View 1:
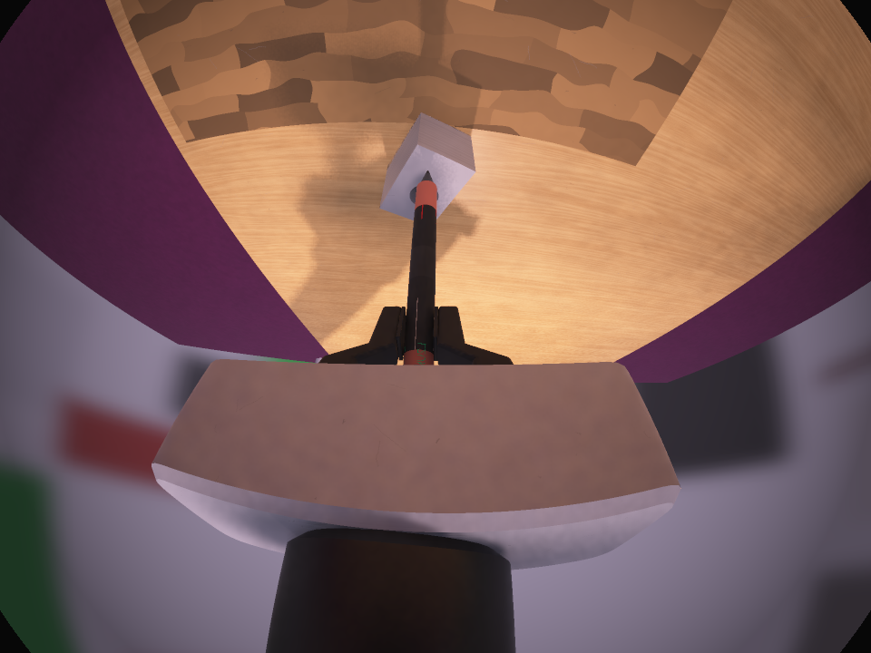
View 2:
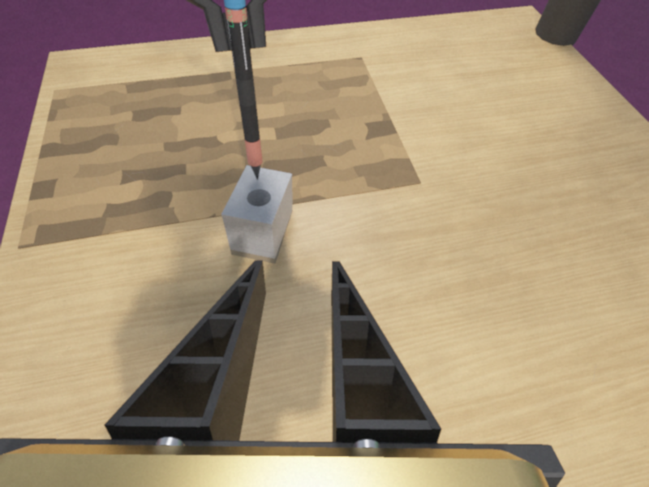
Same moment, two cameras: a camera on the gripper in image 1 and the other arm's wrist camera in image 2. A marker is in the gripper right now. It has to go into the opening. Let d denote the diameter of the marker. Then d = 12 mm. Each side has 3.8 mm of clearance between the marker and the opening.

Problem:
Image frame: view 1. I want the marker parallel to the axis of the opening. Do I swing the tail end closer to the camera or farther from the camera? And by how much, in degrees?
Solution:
2.2° farther
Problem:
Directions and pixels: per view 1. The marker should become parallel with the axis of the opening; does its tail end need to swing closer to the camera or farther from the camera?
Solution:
farther
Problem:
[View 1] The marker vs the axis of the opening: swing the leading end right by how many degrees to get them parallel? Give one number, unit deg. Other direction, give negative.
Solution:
-0.2
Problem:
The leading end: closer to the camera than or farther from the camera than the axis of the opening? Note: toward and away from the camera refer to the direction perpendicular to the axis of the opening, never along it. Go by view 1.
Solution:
closer
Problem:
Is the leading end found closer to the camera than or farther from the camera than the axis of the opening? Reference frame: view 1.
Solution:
closer
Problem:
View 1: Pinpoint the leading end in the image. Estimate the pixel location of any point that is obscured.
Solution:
(427, 171)
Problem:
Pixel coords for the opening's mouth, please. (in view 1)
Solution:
(424, 196)
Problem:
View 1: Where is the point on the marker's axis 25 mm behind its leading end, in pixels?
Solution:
(426, 194)
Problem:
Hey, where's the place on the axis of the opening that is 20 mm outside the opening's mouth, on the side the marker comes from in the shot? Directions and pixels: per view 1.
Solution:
(422, 216)
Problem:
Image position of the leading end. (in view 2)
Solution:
(257, 179)
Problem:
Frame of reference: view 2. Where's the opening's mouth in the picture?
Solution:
(258, 197)
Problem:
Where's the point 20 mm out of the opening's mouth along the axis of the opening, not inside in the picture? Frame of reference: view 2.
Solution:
(256, 179)
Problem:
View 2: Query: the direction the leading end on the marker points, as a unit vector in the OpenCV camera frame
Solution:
[-0.04, 0.63, 0.77]
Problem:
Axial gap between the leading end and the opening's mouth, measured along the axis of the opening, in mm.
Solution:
0 mm
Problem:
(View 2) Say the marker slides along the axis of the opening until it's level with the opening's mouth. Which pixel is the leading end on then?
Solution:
(257, 179)
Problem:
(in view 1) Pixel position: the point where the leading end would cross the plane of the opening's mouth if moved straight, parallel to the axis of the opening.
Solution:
(427, 171)
